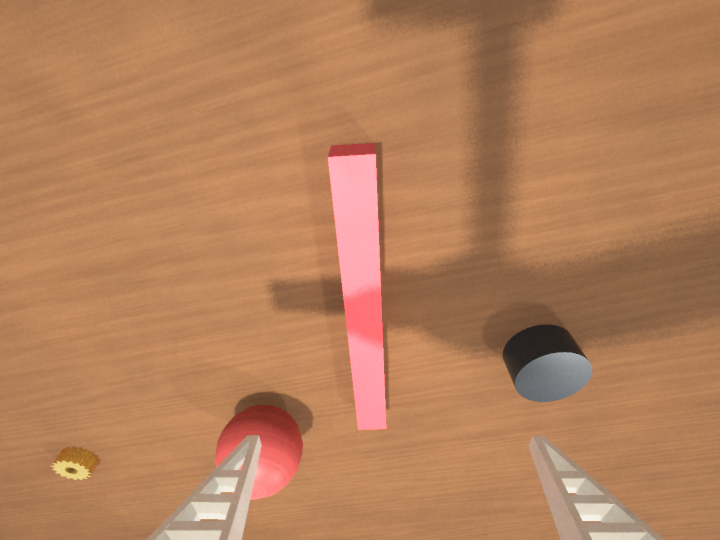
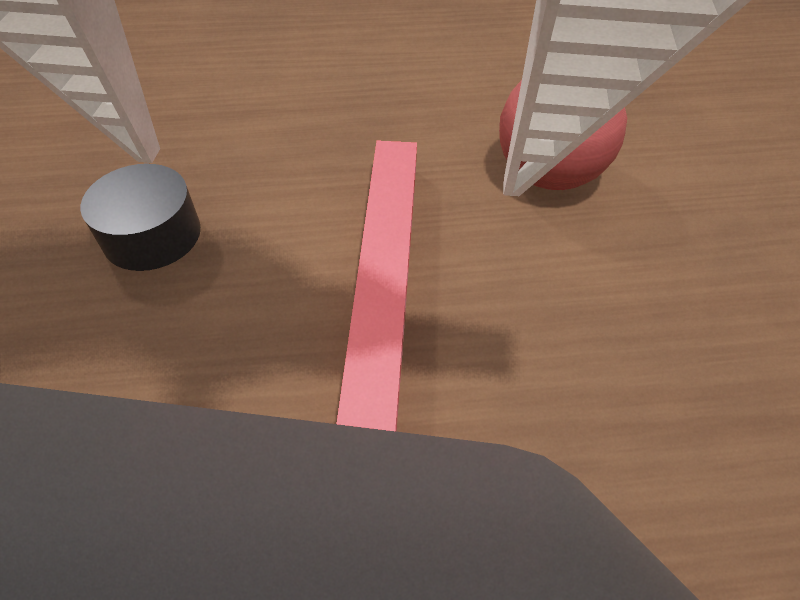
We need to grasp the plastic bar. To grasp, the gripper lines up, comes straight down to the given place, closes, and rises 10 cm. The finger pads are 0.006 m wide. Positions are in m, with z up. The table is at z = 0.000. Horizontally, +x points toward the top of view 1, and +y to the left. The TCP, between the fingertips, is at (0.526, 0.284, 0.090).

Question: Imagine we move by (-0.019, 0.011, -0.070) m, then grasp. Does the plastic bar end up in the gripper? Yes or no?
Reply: No

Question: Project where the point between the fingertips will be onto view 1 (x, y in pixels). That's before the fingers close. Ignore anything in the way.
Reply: (361, 333)

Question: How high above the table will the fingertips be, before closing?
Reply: 0.020 m

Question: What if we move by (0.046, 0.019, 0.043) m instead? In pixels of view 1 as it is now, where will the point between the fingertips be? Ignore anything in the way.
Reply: (310, 529)

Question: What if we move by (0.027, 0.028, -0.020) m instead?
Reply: (309, 335)

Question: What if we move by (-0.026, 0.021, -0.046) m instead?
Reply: (339, 379)

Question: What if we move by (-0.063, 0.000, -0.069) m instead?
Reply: (380, 391)
